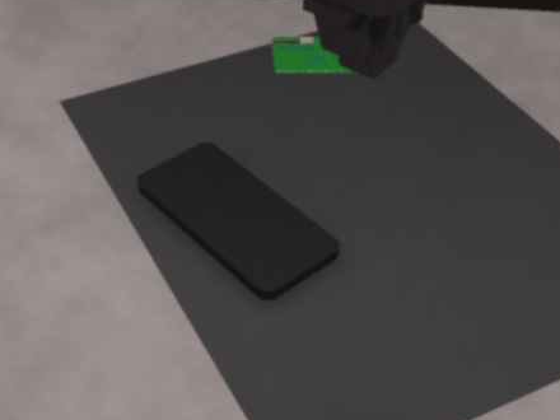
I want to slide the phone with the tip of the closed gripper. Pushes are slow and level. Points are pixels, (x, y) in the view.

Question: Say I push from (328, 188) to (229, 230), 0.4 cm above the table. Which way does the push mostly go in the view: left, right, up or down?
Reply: left

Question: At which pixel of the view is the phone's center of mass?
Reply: (234, 215)

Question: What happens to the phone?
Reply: It slides, and turns clockwise by about 25° (seen from above).
